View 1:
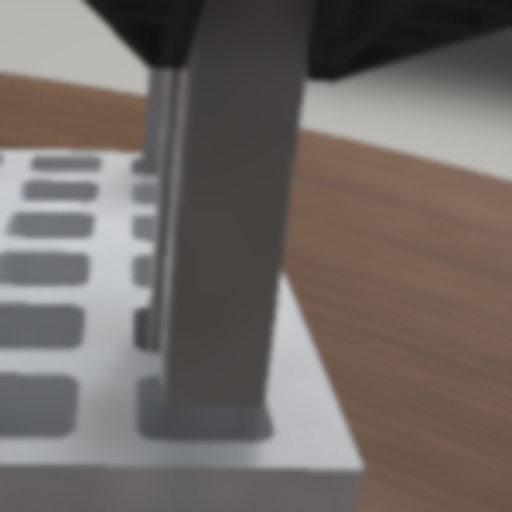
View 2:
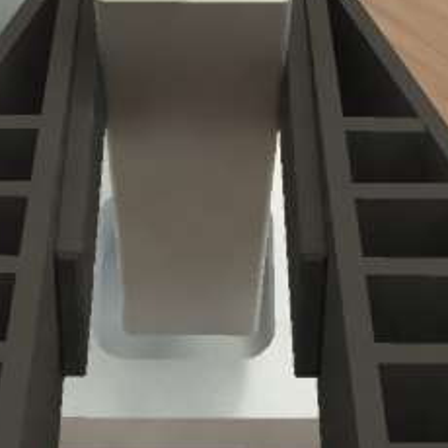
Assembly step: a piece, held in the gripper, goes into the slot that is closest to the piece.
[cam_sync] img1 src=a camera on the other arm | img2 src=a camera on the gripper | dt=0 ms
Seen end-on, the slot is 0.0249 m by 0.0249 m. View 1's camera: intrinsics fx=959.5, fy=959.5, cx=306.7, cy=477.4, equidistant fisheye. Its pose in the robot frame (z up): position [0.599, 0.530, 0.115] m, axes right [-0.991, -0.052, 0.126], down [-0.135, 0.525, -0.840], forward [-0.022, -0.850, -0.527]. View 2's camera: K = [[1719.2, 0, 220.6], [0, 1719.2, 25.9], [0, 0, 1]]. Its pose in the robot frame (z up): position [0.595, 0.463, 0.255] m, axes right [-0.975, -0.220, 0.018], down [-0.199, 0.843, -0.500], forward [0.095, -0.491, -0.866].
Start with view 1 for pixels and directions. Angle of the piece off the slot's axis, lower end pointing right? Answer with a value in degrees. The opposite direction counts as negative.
0
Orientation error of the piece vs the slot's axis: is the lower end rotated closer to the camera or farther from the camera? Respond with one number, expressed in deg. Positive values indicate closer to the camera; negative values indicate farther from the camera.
0
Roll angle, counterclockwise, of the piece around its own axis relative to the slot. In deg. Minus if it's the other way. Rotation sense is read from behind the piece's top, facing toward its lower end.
0
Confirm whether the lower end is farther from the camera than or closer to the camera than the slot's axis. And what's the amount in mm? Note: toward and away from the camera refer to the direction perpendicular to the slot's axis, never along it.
2.4 mm closer
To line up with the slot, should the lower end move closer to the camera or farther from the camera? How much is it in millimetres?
2.4 mm farther
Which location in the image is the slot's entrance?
(202, 407)
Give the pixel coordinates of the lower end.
(210, 382)
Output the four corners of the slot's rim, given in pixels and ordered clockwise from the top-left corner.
(133, 375), (260, 378), (278, 443), (135, 440)
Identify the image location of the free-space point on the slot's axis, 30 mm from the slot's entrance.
(215, 253)
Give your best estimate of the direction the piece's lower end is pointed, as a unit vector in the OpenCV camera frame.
[-0.13, 0.84, 0.53]
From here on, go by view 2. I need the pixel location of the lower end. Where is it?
(191, 272)
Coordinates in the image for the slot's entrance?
(184, 272)
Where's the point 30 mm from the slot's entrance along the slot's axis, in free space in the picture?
(184, 181)
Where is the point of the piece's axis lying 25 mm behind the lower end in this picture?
(191, 195)
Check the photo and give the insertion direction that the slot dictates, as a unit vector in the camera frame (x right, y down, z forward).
[-0.02, 0.50, 0.87]
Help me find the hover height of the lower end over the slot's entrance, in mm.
6.4
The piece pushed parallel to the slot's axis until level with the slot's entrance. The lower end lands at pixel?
(190, 289)
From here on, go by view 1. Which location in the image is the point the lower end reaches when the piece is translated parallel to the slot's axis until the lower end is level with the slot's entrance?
(207, 414)
